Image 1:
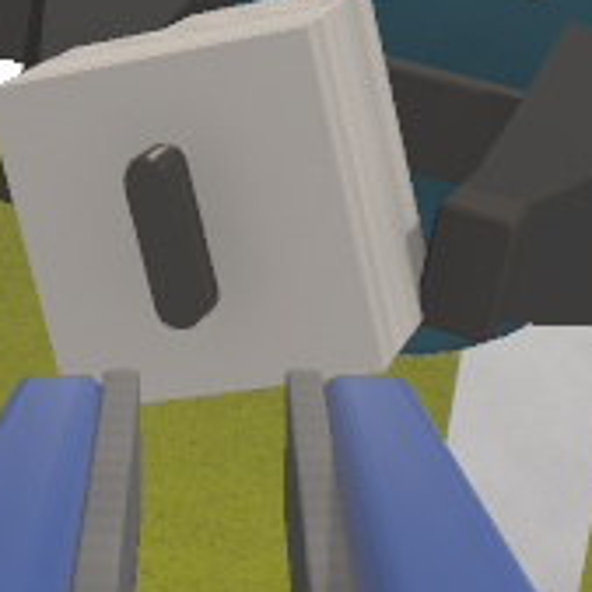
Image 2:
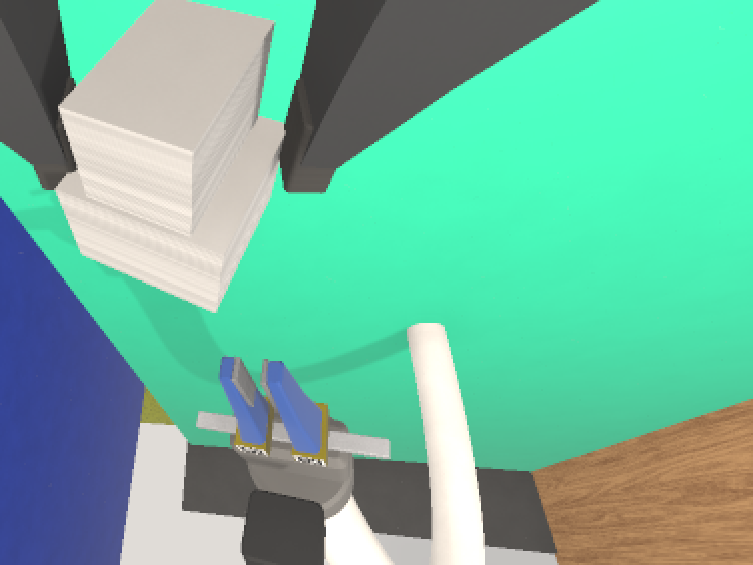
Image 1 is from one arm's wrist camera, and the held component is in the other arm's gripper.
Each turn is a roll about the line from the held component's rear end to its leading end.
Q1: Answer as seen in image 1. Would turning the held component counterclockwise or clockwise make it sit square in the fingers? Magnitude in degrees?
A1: 25° clockwise
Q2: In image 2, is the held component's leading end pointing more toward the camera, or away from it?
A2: away
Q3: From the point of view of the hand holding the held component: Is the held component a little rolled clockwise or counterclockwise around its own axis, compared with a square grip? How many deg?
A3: 25° clockwise
